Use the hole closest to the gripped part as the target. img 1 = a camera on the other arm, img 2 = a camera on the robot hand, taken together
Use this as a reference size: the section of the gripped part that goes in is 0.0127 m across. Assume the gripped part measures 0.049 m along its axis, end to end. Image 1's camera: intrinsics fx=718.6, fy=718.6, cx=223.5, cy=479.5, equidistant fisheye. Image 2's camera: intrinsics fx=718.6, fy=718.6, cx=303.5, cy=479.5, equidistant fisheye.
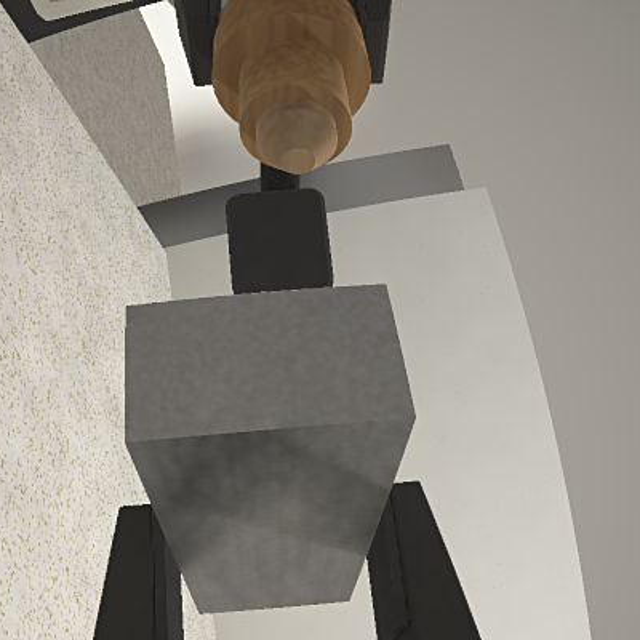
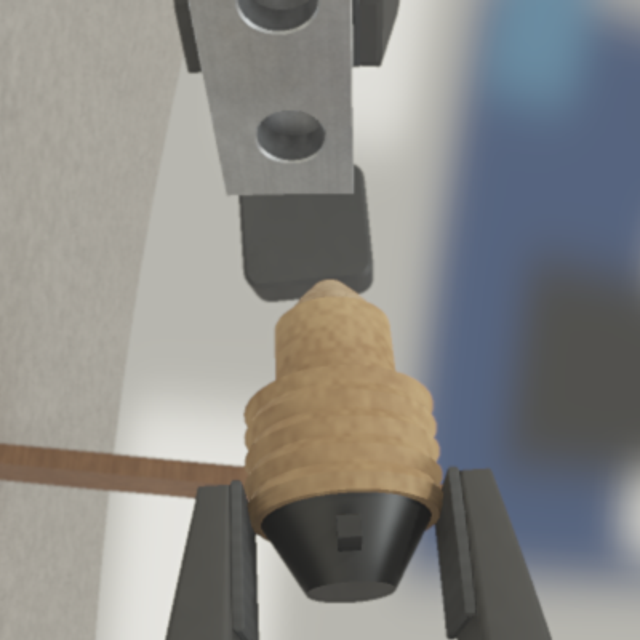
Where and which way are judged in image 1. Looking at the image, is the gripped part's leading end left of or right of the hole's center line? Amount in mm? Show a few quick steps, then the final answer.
Tip at x=298, y=161, hole at x=271, y=374
Gap along the axis ≈ 37.9 mm
Pushed straight in, it lands at x=336, y=368
Its miss has a component of 65.5 px right
Scale that way ≈ 8.32 px/mm
Offset = 65.5 / 8.32 = 7.9 mm
Final answer: Right, 7.9 mm
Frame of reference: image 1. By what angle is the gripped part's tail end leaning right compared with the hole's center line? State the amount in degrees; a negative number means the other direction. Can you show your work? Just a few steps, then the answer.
Tip at x=298, y=161
30 mm back along its center line: x=289, y=58
If it were straight, that would be at x=276, y=58
The difference has a component of 13.4 px right
At about 5.58 px/mm, that's 13.4 / 5.58 = 2.4 mm
Its tail end leans asin(2.4 / 30) = 5° that way, so its tip points left
Final answer: 5
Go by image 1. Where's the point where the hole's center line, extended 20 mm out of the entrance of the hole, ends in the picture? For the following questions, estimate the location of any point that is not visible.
x=256, y=250
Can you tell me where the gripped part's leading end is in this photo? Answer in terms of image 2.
x=328, y=290
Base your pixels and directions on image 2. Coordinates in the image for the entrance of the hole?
x=290, y=137
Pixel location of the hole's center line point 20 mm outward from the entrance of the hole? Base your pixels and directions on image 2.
x=285, y=210
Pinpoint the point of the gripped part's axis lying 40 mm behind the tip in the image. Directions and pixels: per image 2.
x=346, y=528
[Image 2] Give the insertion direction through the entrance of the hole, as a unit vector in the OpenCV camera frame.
[0.04, -0.92, 0.38]
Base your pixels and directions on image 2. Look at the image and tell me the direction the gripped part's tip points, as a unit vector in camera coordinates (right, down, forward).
[-0.04, -0.92, 0.39]
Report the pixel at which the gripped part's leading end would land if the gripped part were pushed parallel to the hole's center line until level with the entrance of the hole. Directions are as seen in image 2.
x=331, y=137
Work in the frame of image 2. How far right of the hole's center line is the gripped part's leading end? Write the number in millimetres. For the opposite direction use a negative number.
7.9
